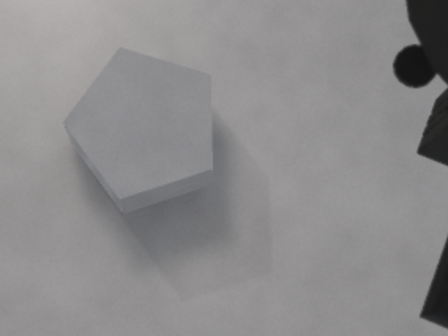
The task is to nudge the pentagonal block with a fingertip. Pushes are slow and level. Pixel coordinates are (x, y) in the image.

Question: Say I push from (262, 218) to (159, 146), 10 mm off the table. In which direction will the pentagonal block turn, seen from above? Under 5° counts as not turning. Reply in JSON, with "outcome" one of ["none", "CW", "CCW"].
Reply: {"outcome": "none"}
